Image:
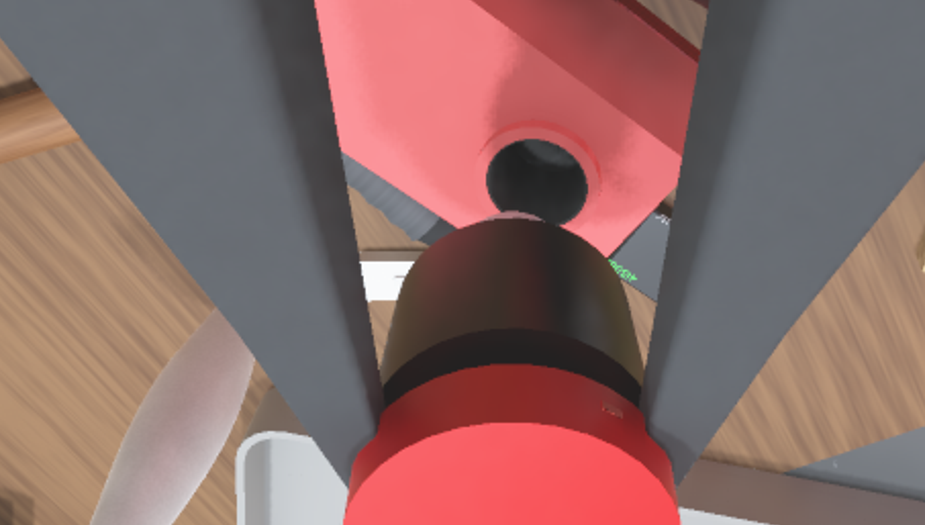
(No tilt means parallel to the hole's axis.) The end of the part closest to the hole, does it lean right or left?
It leans left.

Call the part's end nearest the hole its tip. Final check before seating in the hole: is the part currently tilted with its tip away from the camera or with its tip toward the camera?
It is tilted with its tip 8.6° away from the camera.

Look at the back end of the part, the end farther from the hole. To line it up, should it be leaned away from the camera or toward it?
Away

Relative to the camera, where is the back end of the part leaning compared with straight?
Toward the camera

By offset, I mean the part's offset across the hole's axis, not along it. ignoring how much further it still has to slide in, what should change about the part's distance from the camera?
make it farther

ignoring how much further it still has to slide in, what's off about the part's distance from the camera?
it's too close

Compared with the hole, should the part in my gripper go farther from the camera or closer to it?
It should go farther from the camera.
